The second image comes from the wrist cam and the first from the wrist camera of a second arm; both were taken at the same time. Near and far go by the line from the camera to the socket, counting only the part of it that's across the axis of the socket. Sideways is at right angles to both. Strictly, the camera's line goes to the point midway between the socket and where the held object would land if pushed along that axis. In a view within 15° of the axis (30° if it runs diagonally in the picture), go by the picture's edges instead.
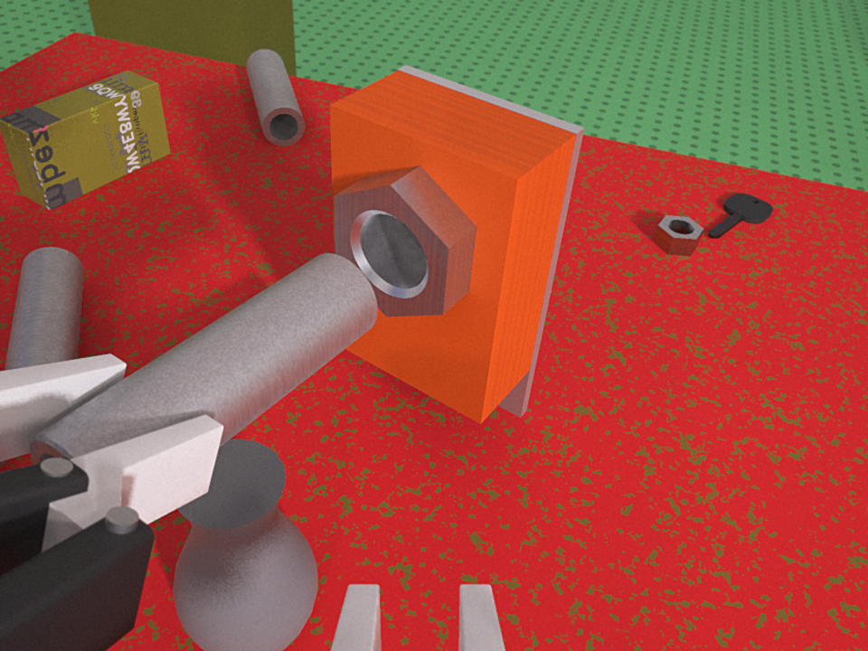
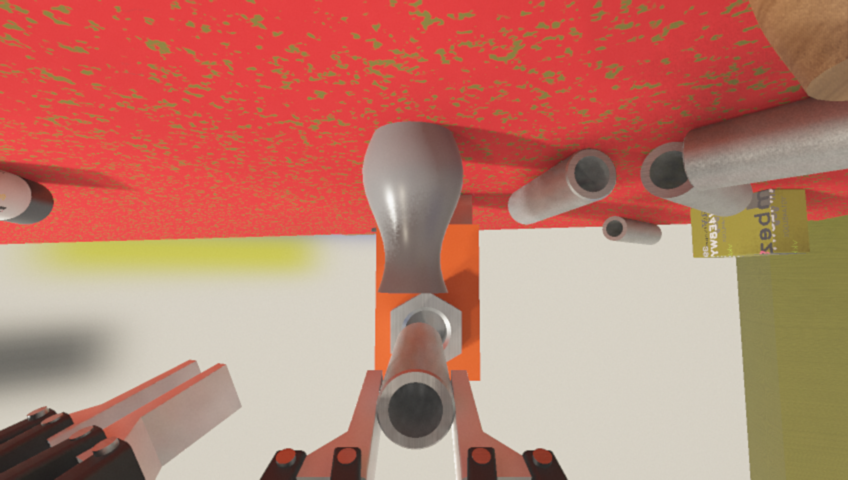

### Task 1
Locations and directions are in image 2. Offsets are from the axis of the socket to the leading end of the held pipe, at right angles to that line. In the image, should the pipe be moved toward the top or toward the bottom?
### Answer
Top
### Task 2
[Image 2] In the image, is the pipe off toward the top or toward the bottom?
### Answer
Bottom
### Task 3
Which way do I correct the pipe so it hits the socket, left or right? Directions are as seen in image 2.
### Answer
right
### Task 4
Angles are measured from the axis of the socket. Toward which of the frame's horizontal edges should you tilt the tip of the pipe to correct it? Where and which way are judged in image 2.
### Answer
Toward the bottom edge
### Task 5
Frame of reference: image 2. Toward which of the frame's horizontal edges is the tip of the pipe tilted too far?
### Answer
Toward the top edge
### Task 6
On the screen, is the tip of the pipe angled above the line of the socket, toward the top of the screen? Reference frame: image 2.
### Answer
Yes
